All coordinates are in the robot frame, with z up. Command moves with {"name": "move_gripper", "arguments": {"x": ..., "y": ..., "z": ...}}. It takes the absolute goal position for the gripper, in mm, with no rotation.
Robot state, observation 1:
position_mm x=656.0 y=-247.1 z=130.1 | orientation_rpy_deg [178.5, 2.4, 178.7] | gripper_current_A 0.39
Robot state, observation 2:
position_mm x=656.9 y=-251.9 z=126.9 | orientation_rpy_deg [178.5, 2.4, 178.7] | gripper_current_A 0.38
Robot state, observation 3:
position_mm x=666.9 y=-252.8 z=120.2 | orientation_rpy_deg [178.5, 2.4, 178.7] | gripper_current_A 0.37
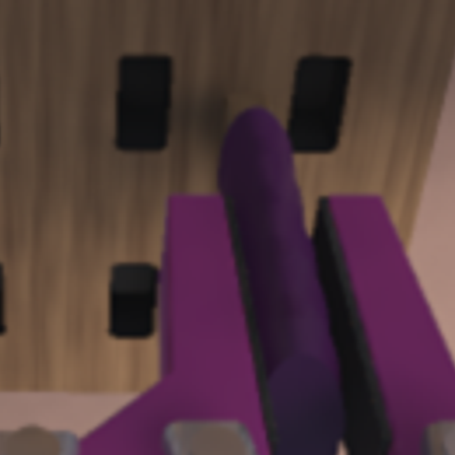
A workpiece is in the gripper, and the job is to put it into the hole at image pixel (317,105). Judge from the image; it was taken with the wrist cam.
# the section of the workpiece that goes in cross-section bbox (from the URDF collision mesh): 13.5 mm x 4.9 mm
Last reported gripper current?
0.37 A
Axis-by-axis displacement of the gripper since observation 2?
x=10.0 y=-0.9 z=-6.7
